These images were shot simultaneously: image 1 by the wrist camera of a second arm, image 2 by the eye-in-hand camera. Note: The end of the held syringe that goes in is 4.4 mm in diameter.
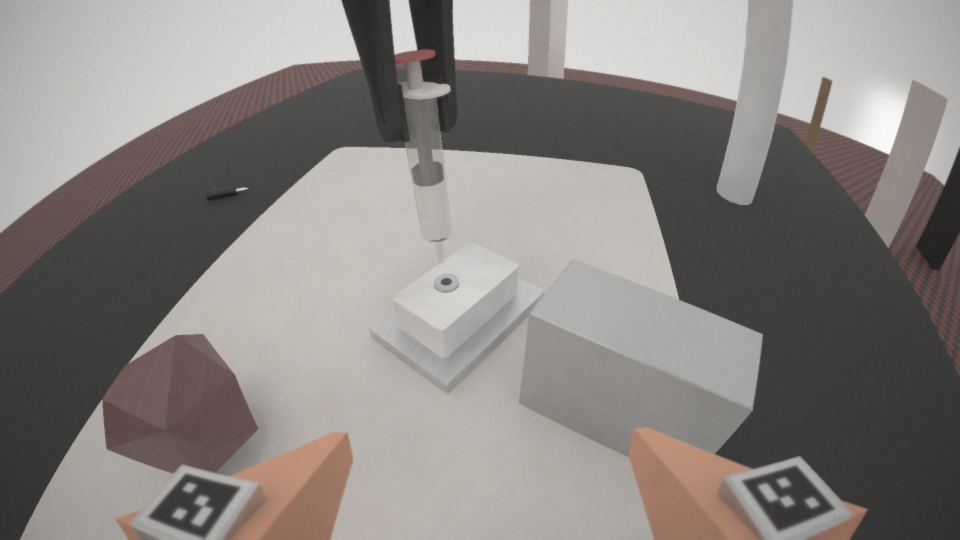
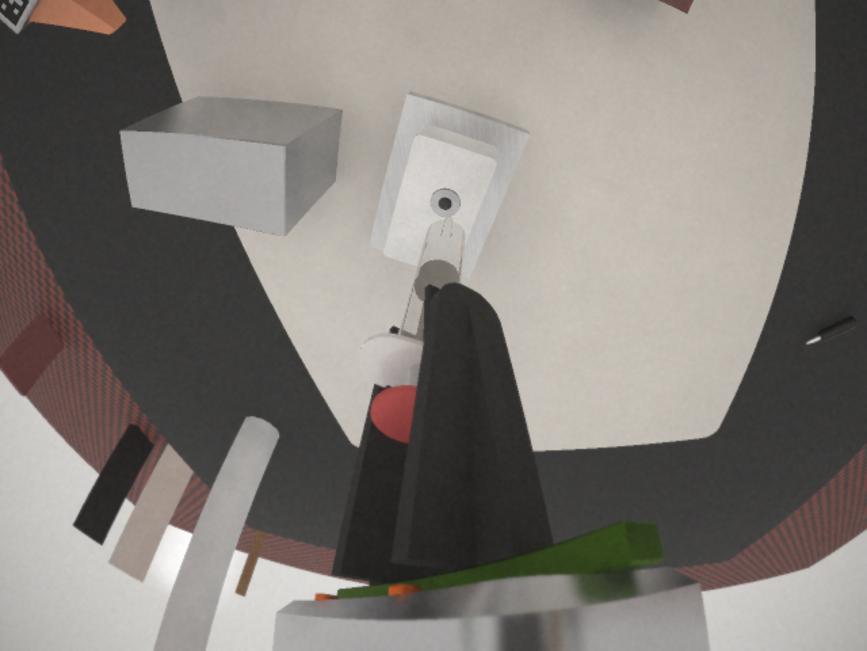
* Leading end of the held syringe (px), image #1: x=441, y=261
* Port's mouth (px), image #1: x=446, y=281
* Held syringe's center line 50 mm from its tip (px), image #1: x=429, y=180
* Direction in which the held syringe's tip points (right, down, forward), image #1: [0.07, 0.76, 0.65]
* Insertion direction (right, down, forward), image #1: [0.01, 0.78, 0.63]
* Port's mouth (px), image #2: x=445, y=203
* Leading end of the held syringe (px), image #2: x=449, y=219
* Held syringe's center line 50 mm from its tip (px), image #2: x=438, y=277
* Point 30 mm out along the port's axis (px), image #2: x=436, y=233
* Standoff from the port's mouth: 11.9 mm
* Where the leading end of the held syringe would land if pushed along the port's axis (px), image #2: x=451, y=208
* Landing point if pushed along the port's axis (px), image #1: x=442, y=277

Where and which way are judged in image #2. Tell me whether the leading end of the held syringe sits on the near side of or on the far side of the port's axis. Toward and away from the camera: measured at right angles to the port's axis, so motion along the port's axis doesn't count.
Far side

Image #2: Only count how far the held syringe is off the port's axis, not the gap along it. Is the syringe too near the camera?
No

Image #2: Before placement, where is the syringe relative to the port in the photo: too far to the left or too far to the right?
It's too far to the right.

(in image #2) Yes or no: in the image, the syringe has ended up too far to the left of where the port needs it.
No

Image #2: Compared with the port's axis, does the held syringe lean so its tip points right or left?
Left

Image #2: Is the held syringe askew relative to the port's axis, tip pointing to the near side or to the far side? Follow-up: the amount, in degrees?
Far side, 3 degrees

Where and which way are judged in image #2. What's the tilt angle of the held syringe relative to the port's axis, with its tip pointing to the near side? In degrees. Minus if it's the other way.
-3

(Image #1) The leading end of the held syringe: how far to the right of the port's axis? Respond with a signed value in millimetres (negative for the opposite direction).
-1.8

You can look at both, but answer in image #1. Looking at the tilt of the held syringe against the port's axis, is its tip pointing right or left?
Right
